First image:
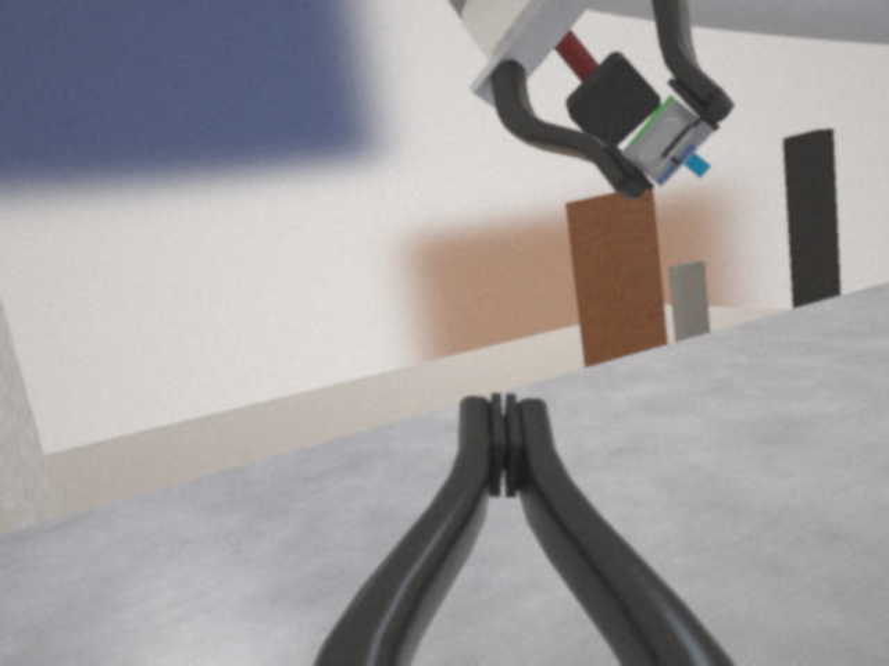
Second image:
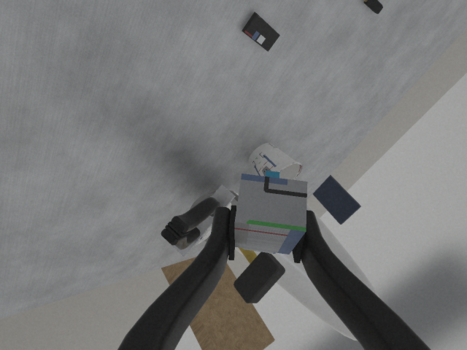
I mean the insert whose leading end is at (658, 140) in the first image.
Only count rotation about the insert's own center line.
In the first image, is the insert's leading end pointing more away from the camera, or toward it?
toward
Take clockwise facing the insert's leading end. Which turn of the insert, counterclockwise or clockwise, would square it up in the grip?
clockwise
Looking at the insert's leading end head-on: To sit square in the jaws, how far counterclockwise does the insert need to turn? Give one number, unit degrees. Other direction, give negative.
-6
